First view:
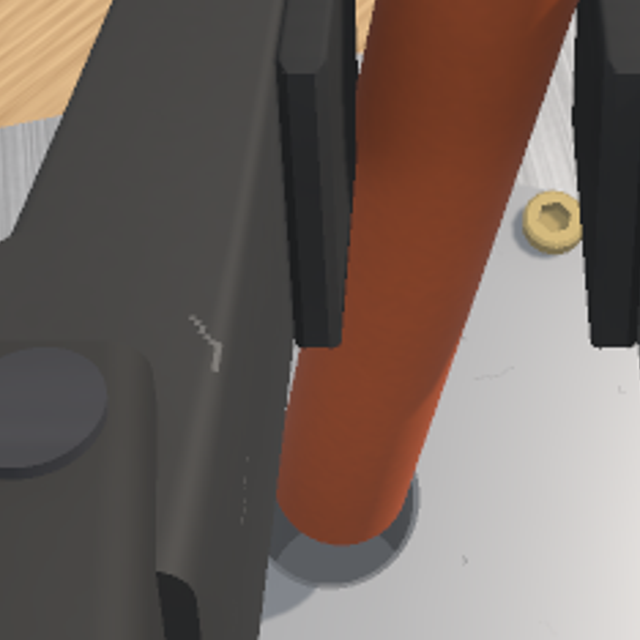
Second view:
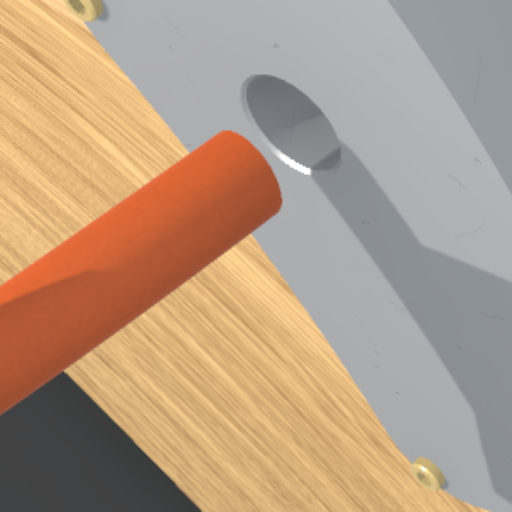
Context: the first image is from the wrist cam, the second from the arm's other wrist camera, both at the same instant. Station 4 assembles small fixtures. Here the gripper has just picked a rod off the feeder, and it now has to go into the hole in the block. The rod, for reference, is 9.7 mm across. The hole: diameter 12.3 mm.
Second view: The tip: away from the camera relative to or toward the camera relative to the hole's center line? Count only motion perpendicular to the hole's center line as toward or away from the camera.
Toward

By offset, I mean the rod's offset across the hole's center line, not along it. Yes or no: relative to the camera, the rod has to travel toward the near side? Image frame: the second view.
No

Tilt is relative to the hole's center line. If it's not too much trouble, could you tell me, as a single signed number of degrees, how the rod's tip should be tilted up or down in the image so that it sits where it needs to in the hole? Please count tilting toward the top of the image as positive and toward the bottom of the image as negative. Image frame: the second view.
+9°

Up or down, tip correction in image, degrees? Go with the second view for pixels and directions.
Up 9°

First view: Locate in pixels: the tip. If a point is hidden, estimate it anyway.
[340, 477]

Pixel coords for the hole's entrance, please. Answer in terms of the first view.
[333, 497]

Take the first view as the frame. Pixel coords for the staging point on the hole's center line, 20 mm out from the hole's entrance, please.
[329, 396]

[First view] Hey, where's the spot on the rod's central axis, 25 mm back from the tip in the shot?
[390, 302]

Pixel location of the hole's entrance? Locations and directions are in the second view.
[290, 126]

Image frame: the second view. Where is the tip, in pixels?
[247, 173]

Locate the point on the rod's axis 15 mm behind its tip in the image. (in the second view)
[133, 256]

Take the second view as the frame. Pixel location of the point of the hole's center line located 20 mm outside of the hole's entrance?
[168, 254]

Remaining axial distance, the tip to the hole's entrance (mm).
8.3 mm

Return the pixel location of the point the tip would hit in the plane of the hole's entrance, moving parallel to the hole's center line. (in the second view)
[295, 121]

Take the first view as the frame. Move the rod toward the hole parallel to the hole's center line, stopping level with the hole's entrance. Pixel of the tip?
[341, 515]

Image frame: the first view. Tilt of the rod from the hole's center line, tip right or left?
Left

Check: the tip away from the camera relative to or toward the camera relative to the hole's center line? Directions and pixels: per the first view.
Toward

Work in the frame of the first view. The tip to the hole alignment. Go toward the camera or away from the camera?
Away
